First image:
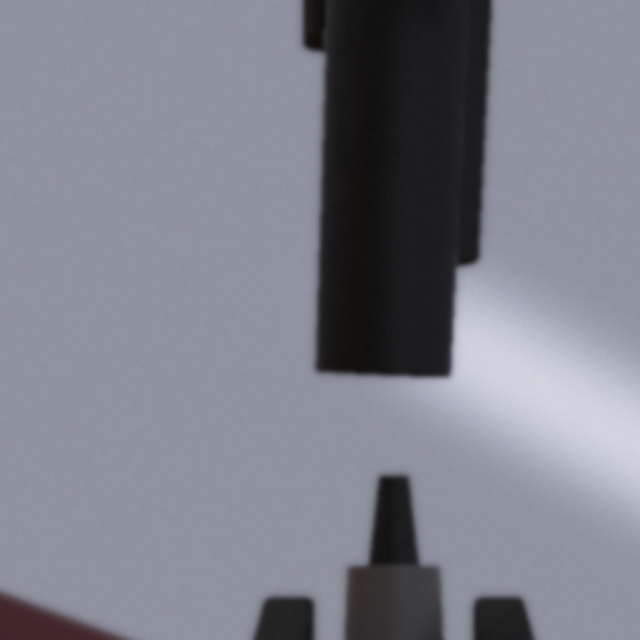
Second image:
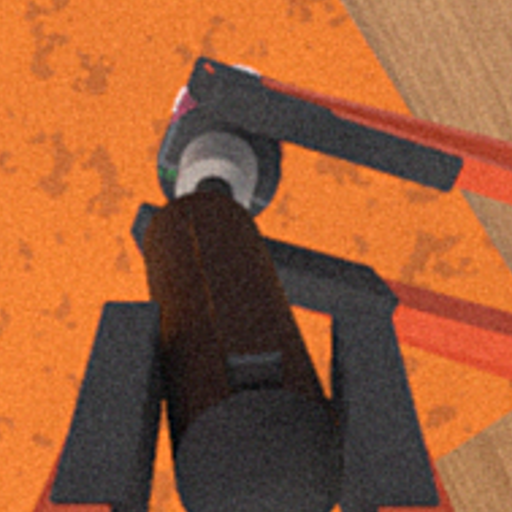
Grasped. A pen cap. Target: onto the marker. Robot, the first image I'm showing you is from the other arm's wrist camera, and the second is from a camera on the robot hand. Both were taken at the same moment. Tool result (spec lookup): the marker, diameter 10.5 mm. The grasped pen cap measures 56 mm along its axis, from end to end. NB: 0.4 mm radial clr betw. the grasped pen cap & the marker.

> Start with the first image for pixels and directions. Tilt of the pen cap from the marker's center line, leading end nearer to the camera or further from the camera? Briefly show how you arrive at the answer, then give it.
Leading end at (383, 375)
30 mm back along its center line: (396, 59)
If it were straight, that would be at (383, 73)
The difference has a component of 17.5 px nearer to the camera
At about 4.15 px/mm, that's 17.5 / 4.15 = 4.2 mm
Its rear end leans asin(4.2 / 30) = 8° that way, so its leading end points further from the camera
Answer: further

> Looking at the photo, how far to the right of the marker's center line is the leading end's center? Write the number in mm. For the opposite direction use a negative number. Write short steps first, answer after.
Leading end at (383, 375), marker at (393, 475)
Gap along the axis ≈ 9.9 mm
Pushed straight on, it lands at (383, 475)
Its miss has a component of 10.6 px to the left
Scale that way ≈ 10.04 px/mm
Offset = 10.6 / 10.04 = 1.1 mm
Answer: -1.1

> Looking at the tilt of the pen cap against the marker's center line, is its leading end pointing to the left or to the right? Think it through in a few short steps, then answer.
Leading end at (383, 375)
30 mm back along its center line: (396, 59)
If it were straight, that would be at (383, 73)
The difference has a component of 12.6 px to the right
At about 10.24 px/mm, that's 12.6 / 10.24 = 1.2 mm
Its rear end leans asin(1.2 / 30) = 2° that way, so its leading end points to the left
Answer: left

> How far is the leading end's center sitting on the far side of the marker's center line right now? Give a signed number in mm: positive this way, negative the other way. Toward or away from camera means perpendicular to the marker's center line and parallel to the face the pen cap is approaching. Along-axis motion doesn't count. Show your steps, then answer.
The first image: leading end at (383, 375), marker at (393, 475)
The second image: leading end at (202, 247), marker at (208, 214)
Let g be the gap along the axis, d the offset away from the first image's camera, and s the offset to the right in the first image
s ≈ -1.1 mm
In the first image it looks 9.9 mm out along the axis: 1.0 g - 0.08 d = 9.9
In the second image it looks 0.1 mm across the axis (right is positive): -0.99 d + 0.16 s = 0.1
Solving: g = 9.9 mm, d = -0.3 mm
Answer: -0.3
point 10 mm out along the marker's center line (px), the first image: (393, 375)
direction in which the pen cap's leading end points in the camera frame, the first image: [-0.04, 0.99, 0.14]
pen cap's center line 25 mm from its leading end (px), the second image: (223, 325)
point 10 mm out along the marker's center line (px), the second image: (203, 238)
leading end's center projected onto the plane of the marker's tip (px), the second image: (207, 223)

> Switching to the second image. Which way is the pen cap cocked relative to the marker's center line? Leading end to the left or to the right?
left

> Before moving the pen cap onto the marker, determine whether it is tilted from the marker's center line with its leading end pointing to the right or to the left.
left
